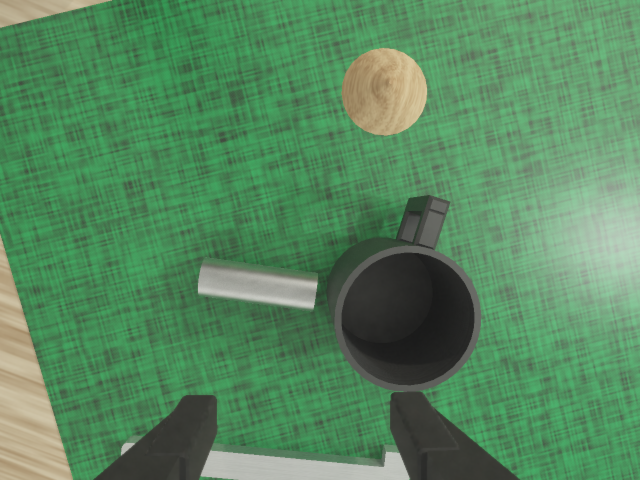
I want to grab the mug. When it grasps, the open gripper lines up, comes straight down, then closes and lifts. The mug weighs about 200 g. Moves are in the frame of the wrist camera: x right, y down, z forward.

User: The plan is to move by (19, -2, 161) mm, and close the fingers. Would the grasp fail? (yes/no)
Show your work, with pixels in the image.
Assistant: Open fingertips: (312, 307) and (382, 306)
Their height above the table: 64 mm
Way in: clear.
The fingers overlap it by 22 mm from their tips.
Width at the pads: 3 mm
Once gripped, the pads press on it head-on.
Weight: about 200 g
Center of mass: (394, 292), 38 mm horizontally from the middle of where it's gripped
The pads can hold that.
Answer: no

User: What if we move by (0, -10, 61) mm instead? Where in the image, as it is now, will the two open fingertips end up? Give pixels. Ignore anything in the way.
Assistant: (254, 322) and (365, 321)

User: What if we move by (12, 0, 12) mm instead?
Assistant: (275, 398) and (430, 395)
